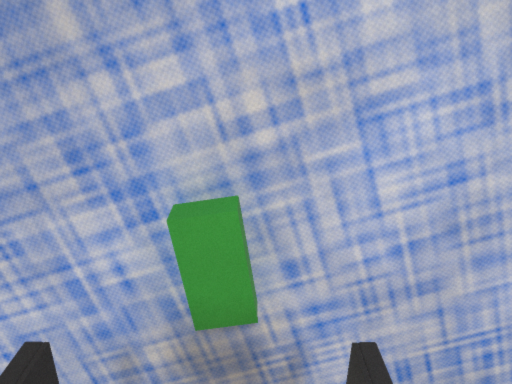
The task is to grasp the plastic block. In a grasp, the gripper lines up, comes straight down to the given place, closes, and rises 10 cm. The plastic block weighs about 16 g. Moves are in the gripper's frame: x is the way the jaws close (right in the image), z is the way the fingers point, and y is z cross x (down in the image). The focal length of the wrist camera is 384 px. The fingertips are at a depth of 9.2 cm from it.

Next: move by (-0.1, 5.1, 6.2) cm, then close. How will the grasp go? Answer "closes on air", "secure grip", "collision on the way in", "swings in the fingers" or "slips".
closes on air

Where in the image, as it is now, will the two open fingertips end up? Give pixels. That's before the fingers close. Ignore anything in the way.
(142, 345) and (300, 346)

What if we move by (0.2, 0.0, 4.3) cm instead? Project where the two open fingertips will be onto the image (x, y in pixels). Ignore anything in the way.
(122, 270) and (323, 271)

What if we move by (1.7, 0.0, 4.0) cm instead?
(164, 276) and (368, 277)
